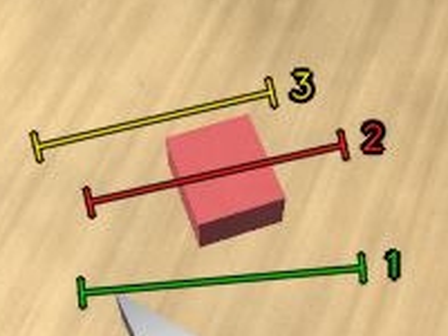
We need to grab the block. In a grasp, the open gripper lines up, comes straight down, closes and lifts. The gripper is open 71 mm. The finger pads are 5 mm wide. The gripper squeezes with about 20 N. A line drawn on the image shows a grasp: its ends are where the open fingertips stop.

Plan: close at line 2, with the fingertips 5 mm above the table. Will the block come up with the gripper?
Yes
